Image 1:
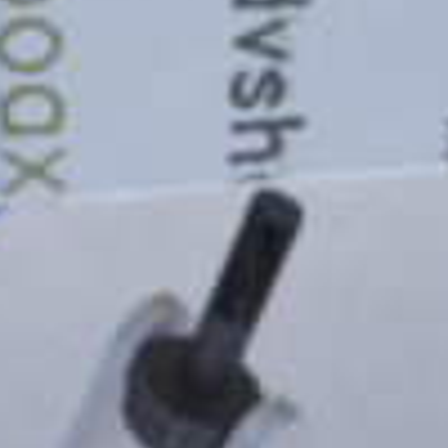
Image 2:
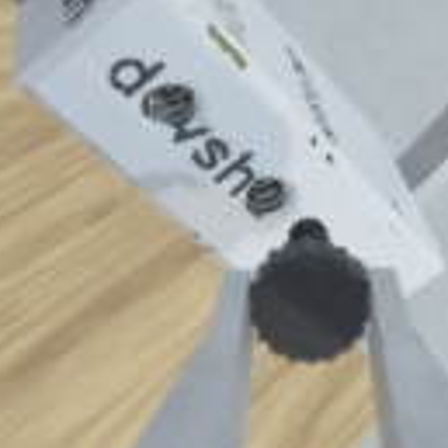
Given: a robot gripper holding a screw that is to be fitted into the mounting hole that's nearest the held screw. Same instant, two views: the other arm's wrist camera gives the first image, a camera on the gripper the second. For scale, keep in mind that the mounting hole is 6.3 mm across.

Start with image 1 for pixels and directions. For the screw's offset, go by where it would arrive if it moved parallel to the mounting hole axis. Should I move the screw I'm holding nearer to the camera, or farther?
I should move it farther.
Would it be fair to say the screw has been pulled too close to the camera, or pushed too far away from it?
pulled
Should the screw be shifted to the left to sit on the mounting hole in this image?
Yes
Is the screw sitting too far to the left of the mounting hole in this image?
No
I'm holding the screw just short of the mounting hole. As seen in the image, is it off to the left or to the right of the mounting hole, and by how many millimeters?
To the right, 4.2 mm
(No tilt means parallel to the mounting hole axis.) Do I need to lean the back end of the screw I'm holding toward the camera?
No.
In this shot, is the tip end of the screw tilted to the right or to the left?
It's tilted to the right.
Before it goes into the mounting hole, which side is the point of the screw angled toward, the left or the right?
It's angled toward the right.
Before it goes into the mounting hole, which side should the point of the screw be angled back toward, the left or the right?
It should be angled back toward the left.
